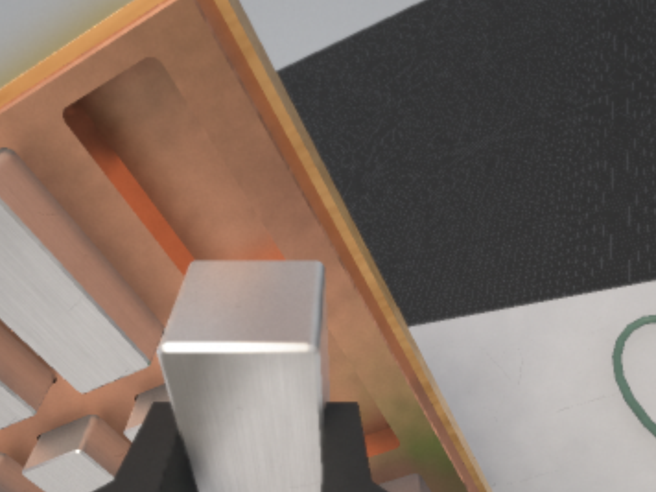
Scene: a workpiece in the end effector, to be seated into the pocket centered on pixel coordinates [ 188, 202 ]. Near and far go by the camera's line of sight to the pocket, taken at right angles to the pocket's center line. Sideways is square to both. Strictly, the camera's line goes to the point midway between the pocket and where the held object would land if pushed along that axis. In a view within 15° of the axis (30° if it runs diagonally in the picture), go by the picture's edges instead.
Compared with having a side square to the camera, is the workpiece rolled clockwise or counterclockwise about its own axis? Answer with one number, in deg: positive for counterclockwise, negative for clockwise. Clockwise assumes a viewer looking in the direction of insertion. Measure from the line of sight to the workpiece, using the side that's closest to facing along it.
12
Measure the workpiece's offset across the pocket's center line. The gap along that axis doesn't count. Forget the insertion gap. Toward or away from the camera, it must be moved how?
Toward the camera
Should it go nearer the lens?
Yes
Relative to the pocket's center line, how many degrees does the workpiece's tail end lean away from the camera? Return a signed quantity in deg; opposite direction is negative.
0
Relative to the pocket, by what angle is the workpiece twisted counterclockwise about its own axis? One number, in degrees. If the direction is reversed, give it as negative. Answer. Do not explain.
-26
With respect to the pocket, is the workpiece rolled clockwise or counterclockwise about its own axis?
Clockwise
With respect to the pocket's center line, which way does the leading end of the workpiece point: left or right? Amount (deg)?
0 degrees
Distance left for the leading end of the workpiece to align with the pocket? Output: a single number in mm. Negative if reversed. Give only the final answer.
26.3
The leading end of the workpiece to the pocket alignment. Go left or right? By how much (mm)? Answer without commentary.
26.3 mm left
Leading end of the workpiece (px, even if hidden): (271, 377)
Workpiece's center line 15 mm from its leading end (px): (263, 429)
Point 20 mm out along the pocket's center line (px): (169, 245)
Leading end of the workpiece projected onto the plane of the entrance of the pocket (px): (286, 276)
